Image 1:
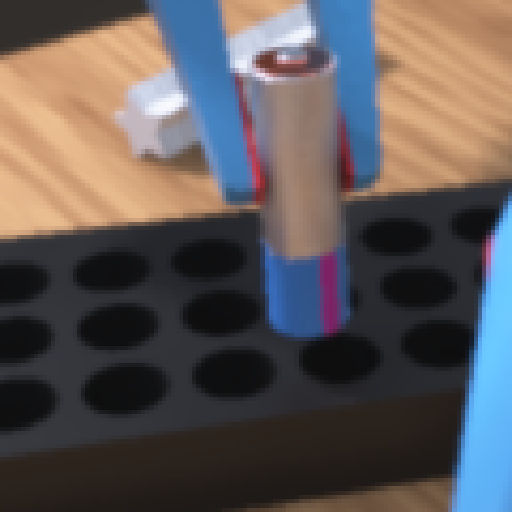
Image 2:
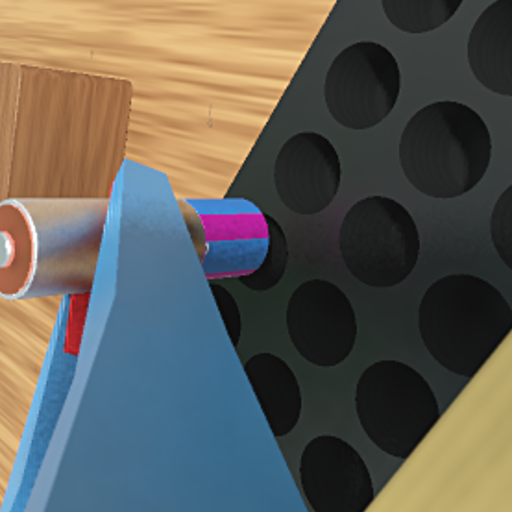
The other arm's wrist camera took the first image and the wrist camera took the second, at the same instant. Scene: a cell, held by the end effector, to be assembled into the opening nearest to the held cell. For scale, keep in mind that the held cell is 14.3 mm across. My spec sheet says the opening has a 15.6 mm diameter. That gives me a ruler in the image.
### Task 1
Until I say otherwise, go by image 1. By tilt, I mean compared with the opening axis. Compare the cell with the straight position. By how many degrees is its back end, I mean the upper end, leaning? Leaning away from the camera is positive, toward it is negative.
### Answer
+2°

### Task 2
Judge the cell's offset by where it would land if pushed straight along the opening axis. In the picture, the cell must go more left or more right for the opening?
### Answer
More right

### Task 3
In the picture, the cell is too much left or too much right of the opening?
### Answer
Too much left
